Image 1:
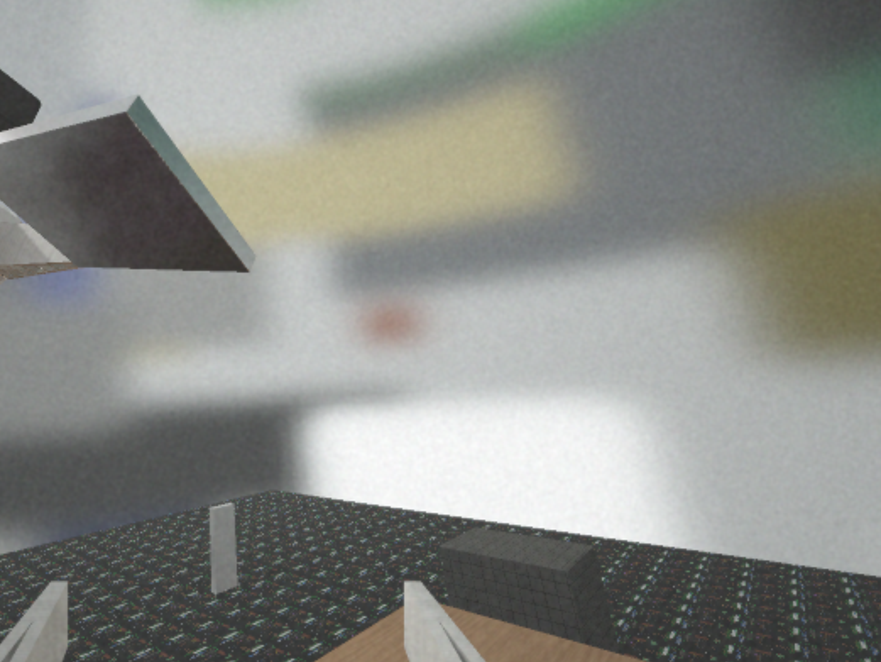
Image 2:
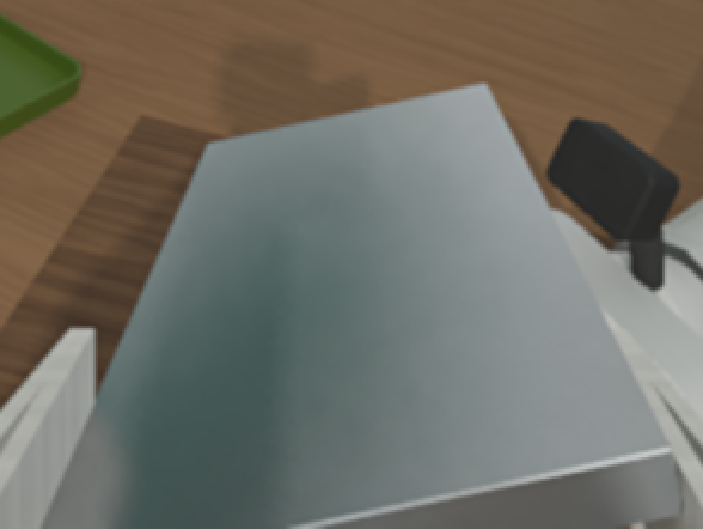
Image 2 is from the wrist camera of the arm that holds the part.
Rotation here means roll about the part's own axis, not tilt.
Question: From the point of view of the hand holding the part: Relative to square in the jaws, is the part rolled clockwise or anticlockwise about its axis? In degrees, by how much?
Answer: anticlockwise, 13 degrees
